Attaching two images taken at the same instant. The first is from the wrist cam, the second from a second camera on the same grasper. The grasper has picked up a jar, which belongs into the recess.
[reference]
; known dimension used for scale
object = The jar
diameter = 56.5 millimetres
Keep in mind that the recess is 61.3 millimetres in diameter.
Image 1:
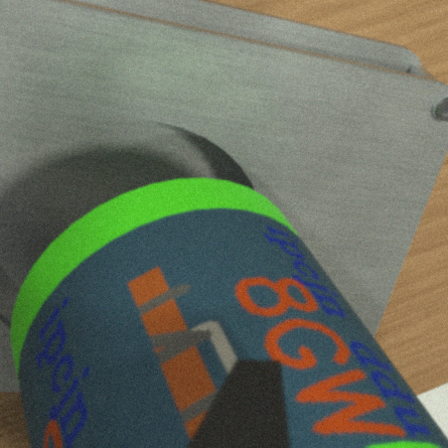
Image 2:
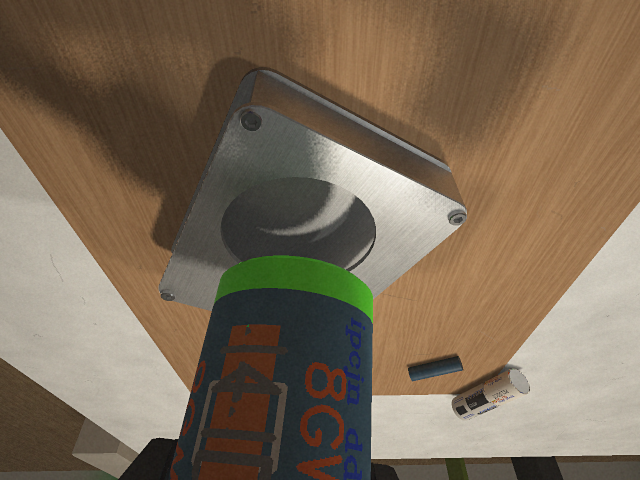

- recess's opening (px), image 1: (124, 246)
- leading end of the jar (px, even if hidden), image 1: (163, 295)
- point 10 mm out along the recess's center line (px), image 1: (127, 273)
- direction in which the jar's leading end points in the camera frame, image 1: [-0.48, -0.42, 0.77]
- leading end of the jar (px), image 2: (297, 291)
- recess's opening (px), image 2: (299, 238)
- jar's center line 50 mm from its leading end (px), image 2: (276, 441)
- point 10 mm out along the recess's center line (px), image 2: (298, 257)
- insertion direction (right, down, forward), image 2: [-0.01, -0.74, 0.67]
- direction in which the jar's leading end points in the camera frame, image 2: [0.09, -0.84, 0.54]
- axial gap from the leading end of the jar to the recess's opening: 20.7 mm
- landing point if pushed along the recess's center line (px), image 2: (298, 249)
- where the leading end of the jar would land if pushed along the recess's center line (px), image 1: (155, 237)

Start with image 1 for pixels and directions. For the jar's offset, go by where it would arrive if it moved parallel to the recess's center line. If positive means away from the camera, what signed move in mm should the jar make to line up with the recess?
+0.9 mm

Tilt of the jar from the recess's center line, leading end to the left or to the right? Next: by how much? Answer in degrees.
left, 11°

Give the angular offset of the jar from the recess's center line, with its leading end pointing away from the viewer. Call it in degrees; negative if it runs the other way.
-4

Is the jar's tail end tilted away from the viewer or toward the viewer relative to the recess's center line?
away

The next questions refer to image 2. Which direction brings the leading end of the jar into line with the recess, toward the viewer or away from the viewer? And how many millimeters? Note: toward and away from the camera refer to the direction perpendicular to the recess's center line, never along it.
toward, 6.7 mm

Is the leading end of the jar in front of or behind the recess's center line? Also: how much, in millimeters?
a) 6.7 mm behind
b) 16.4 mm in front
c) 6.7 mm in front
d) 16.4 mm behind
a

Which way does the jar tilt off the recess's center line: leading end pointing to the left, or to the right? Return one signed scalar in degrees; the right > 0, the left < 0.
5
